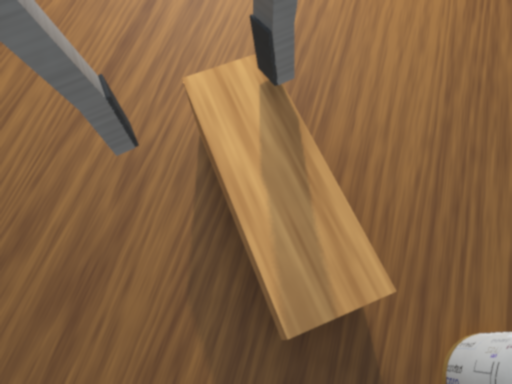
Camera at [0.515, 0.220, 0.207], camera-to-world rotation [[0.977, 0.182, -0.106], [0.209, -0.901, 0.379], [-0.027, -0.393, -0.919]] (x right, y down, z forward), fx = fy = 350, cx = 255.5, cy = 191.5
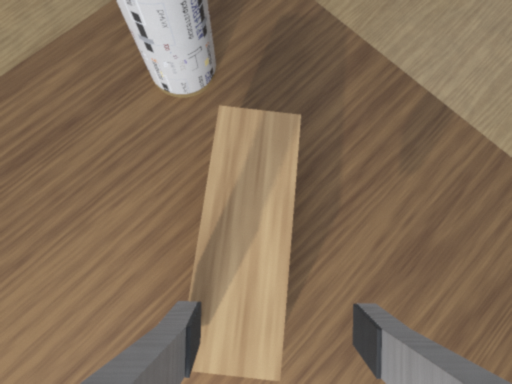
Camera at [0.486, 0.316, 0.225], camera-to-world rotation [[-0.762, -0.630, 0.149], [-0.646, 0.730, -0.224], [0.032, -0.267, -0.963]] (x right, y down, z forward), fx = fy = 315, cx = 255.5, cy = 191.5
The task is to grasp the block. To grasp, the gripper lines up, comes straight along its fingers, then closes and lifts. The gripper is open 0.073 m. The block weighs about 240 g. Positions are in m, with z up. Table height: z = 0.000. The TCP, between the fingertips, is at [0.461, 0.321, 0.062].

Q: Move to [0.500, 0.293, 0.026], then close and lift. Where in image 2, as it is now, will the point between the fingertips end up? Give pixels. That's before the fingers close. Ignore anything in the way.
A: [252, 234]

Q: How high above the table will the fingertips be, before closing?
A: 0.026 m

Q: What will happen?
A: It's held firmly, and lifts cleanly.

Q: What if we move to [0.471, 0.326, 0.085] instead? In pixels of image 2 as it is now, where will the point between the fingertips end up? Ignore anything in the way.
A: [256, 324]

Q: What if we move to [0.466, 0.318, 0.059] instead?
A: [273, 310]
